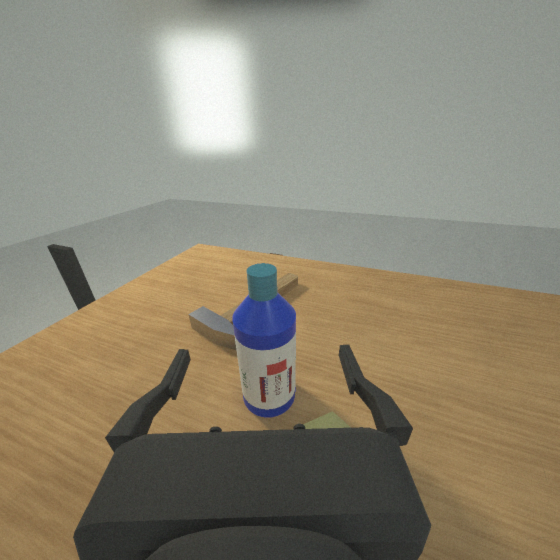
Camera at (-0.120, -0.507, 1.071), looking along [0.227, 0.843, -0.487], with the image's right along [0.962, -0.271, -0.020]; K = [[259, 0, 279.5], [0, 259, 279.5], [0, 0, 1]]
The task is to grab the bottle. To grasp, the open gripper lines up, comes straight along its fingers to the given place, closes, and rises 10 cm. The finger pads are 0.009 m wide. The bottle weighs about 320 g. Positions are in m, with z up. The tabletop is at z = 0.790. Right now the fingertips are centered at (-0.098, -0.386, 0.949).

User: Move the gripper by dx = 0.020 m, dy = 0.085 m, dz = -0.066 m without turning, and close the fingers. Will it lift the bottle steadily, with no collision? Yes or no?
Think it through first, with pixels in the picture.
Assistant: Open fingertips: (222, 339) and (313, 336)
Their height above the table: 0.093 m
Way in: clear.
The fingers overlap it by 0.028 m from their tips.
Width at the pads: 0.064 m
Once gripped, the pads press on it about 10° from head-on.
Weight: about 320 g
Center of mass: (266, 351)
The pads can hold that.
Answer: Yes
